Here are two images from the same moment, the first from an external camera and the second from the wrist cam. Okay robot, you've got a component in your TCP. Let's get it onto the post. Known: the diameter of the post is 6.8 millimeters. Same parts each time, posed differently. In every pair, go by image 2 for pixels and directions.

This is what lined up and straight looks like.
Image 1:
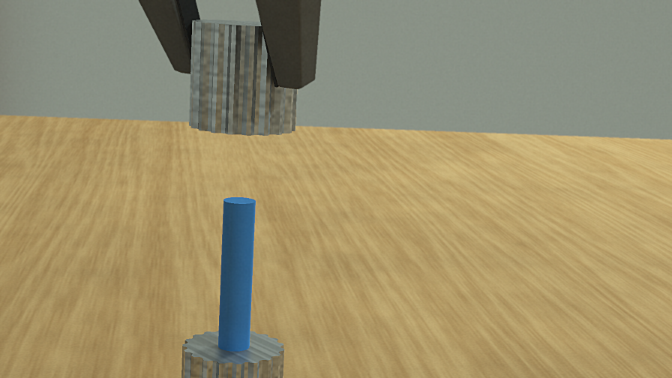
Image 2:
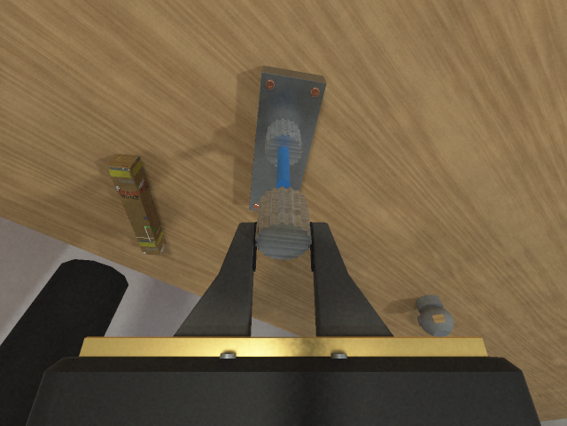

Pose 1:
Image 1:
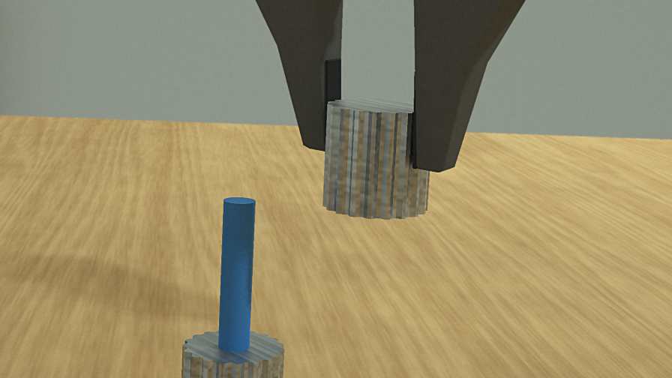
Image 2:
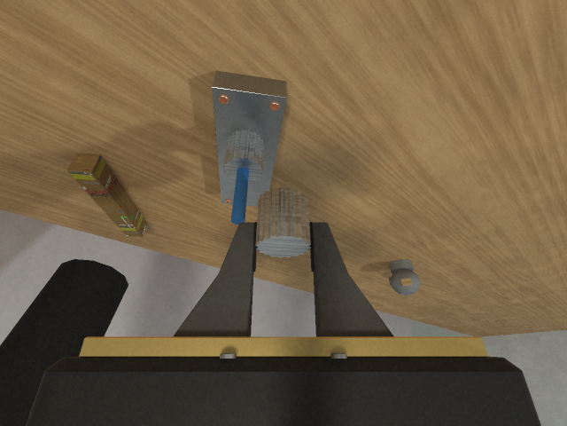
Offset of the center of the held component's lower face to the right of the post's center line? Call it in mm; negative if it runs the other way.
20.6

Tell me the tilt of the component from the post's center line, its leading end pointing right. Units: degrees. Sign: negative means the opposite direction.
0

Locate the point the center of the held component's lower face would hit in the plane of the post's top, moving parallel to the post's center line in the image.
[283, 201]

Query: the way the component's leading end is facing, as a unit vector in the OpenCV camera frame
[0.00, -0.86, 0.51]

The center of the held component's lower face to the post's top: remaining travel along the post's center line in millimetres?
0.3 mm

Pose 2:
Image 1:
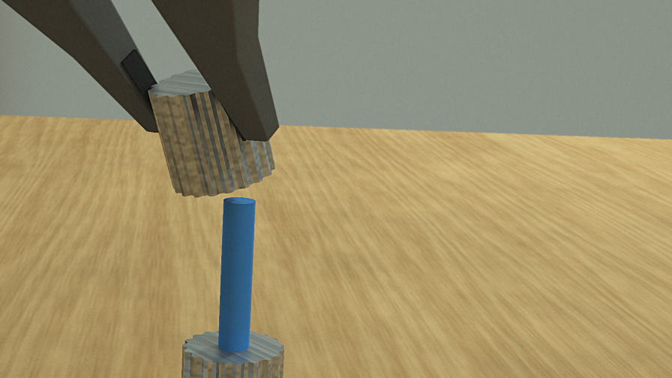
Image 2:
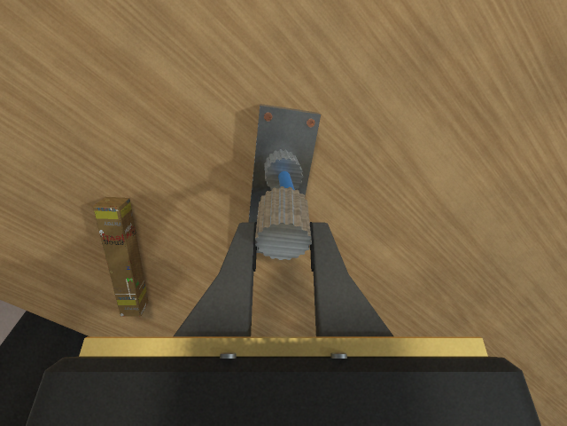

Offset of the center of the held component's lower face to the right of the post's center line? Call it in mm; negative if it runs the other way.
-3.6

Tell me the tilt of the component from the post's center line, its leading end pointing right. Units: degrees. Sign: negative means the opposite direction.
8

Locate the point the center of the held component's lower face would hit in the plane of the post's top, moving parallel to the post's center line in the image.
[282, 201]

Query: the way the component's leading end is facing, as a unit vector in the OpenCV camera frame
[0.00, -0.68, 0.74]

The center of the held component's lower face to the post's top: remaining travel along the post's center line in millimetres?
4.8 mm
